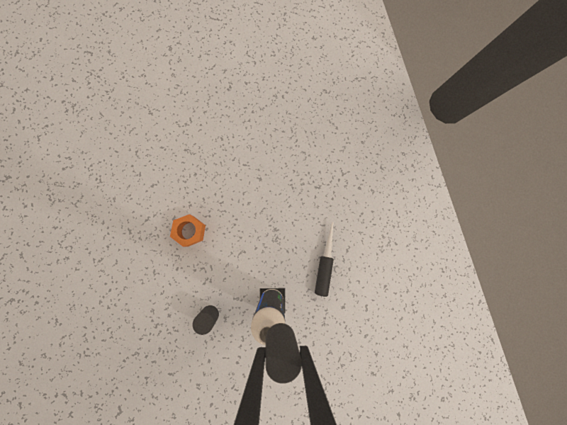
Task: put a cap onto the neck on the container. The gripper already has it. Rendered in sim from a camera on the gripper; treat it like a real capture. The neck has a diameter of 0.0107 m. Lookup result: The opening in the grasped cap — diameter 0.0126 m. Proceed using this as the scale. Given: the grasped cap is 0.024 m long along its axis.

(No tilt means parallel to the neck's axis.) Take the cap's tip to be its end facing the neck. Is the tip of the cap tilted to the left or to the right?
The tip is tilted to the left.
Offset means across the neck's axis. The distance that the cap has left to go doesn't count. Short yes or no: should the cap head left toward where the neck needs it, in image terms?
Yes
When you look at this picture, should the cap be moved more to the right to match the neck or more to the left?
left
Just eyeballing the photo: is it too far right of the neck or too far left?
It's too far right.
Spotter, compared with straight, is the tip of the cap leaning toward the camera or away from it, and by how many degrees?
Toward the camera, 4°
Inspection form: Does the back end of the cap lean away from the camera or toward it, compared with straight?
The back end leans 4° away from the camera.
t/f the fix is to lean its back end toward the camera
true
